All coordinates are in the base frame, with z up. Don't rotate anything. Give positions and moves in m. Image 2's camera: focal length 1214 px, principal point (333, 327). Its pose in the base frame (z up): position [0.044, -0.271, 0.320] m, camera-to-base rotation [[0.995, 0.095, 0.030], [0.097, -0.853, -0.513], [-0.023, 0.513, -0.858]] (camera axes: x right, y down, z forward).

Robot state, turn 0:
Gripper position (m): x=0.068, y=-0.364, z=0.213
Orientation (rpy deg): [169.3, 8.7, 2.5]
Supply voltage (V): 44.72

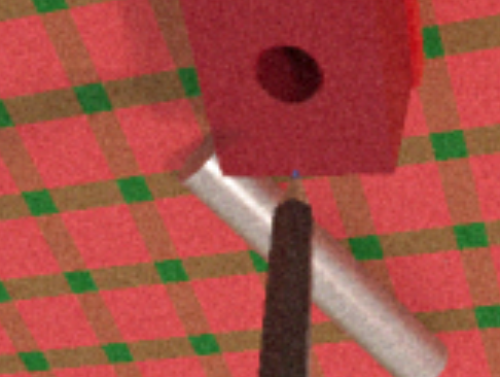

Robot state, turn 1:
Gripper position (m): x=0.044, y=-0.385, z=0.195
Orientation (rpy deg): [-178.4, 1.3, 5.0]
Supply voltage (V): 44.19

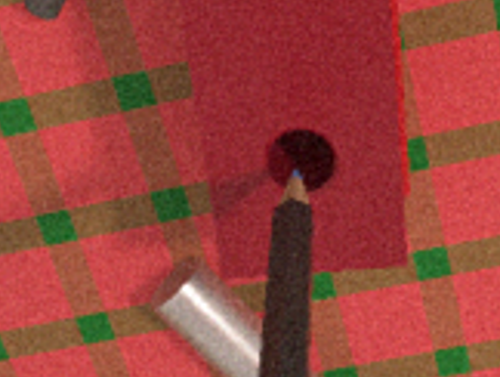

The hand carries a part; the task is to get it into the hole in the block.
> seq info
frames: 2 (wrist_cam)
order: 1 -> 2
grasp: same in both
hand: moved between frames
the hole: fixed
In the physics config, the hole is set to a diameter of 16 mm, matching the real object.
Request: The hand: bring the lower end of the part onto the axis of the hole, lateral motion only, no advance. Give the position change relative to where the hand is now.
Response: x=0.001, y=-0.001, z=0.000
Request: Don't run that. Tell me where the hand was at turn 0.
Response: x=0.068, y=-0.364, z=0.213
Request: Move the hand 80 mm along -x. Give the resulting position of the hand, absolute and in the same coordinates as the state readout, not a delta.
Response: x=-0.036, y=-0.385, z=0.195
